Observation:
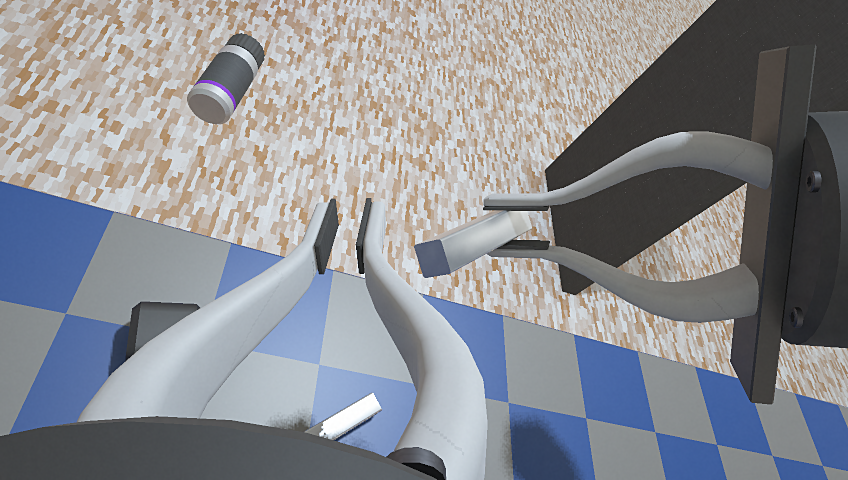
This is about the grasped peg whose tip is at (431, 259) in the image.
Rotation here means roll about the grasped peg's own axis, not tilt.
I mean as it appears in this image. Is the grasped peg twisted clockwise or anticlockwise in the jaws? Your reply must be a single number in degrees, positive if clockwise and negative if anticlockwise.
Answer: -17

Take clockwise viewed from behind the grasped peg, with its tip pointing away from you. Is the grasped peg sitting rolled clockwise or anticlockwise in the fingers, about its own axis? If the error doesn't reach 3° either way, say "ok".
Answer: Clockwise

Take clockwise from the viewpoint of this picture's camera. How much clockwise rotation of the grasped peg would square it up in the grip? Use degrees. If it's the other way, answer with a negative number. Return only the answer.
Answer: 17

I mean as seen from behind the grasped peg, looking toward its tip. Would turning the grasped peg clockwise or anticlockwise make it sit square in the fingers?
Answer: Anticlockwise
